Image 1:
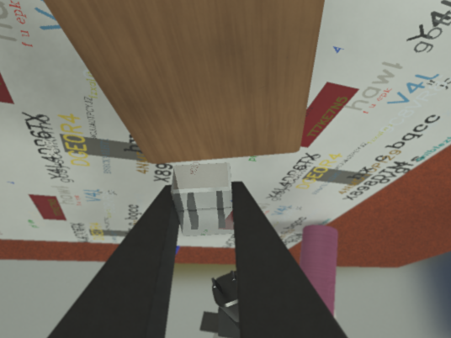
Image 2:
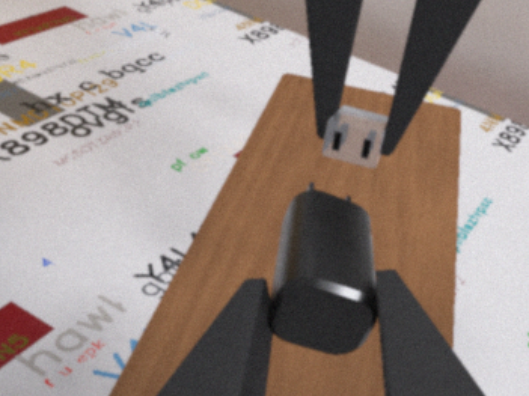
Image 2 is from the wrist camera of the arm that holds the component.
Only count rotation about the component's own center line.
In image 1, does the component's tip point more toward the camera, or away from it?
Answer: toward
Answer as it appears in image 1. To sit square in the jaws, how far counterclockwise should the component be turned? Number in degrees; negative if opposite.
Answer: -26.9
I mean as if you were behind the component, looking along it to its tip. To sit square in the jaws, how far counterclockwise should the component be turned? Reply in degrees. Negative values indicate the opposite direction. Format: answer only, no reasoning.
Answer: +26.9
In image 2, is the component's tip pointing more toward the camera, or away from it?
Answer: away
